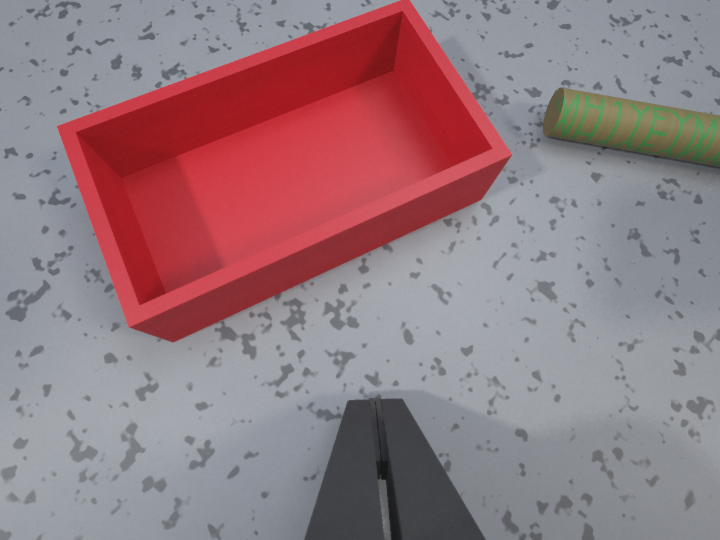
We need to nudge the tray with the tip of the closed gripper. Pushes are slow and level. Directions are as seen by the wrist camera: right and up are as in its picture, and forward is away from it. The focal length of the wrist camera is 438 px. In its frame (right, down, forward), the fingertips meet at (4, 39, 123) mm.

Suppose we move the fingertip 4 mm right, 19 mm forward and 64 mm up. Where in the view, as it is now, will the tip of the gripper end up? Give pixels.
(385, 192)

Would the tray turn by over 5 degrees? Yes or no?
Yes

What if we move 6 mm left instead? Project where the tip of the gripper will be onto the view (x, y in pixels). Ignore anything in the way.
(352, 407)

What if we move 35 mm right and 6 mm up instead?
(499, 386)

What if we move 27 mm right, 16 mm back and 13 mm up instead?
(486, 374)

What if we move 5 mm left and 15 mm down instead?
(357, 458)
